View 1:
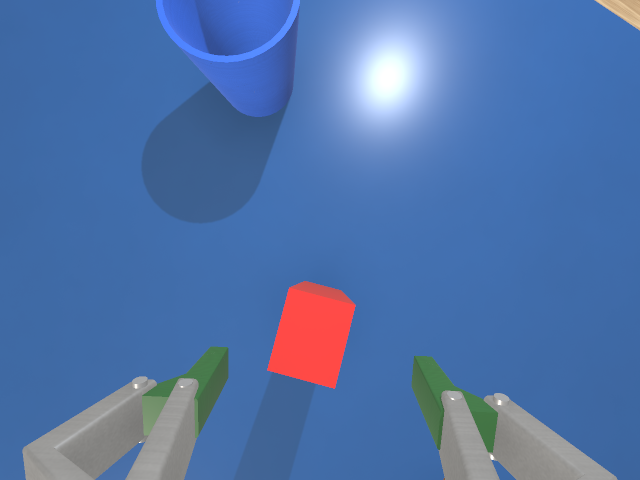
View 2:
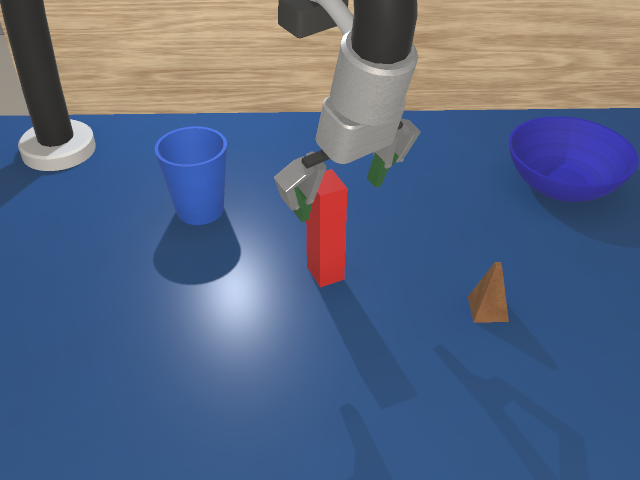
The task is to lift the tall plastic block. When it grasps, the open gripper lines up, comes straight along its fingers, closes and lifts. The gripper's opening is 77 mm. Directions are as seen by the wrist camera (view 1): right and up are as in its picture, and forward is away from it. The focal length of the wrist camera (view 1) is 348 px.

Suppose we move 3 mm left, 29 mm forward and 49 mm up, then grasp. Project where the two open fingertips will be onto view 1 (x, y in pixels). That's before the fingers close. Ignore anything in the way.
[238, 244] and [391, 250]

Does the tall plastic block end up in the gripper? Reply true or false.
false

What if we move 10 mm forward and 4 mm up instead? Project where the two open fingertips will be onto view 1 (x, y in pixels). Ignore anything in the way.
[234, 346] and [406, 354]

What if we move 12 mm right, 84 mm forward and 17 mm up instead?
[279, 292] and [396, 297]

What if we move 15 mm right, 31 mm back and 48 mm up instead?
[249, 250] and [482, 259]

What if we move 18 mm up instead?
[228, 320] and [412, 328]

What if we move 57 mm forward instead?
[254, 328] and [386, 334]

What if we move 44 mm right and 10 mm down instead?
[332, 385] and [517, 394]

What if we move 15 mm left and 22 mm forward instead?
[208, 346] and [368, 353]

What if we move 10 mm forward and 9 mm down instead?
[234, 374] and [406, 382]
